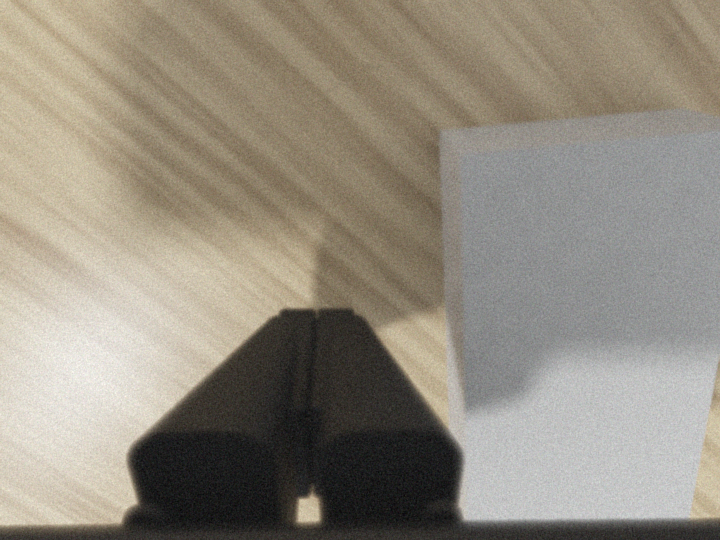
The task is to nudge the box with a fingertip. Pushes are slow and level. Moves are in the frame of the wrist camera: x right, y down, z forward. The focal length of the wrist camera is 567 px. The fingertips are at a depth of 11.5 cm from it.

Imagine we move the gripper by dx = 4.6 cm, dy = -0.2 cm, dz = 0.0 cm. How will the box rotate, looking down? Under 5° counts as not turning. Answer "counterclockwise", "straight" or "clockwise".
straight

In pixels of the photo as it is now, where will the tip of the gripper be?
(547, 341)

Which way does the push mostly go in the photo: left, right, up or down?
right

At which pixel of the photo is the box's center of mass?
(569, 336)

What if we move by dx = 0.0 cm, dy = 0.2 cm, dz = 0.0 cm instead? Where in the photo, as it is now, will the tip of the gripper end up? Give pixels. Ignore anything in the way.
(318, 361)

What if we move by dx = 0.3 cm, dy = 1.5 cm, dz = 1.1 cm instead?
(334, 412)

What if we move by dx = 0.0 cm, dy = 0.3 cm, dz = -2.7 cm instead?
(305, 396)
